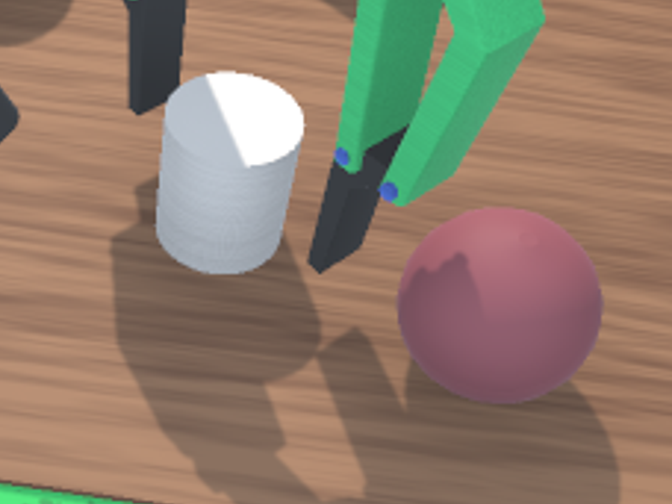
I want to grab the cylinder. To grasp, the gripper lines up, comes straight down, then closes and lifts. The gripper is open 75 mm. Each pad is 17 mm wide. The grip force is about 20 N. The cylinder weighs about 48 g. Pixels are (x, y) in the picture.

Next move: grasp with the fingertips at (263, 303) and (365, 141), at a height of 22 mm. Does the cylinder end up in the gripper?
No
